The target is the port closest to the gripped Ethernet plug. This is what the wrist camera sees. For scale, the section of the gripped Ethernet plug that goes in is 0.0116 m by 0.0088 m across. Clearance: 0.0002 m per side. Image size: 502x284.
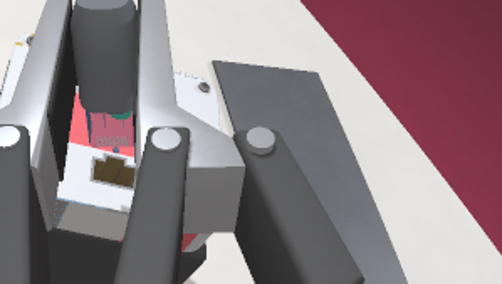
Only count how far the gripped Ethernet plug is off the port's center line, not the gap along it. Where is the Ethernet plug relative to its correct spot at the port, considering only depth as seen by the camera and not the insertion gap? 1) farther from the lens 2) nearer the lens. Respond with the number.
2
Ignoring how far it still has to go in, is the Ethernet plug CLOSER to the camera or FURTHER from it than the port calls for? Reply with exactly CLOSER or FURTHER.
CLOSER
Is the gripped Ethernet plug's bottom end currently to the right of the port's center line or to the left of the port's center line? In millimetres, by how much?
left, 5 mm
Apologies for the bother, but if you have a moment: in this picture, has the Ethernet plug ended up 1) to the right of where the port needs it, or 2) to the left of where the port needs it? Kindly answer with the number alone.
2
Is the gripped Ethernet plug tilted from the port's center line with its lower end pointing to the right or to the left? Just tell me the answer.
right
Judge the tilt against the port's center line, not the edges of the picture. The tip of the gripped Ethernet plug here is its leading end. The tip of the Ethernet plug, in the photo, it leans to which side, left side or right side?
right
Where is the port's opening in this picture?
(114, 173)
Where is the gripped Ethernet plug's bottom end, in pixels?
(113, 137)
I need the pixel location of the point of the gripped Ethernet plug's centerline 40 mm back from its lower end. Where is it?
(103, 10)
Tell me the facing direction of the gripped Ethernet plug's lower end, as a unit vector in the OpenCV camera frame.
[0.00, 0.79, 0.61]
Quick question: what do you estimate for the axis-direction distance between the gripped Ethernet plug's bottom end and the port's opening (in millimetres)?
22 mm
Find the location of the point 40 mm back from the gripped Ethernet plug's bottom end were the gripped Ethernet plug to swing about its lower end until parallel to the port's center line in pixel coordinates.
(169, 26)
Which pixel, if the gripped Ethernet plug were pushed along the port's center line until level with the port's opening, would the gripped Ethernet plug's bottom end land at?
(91, 181)
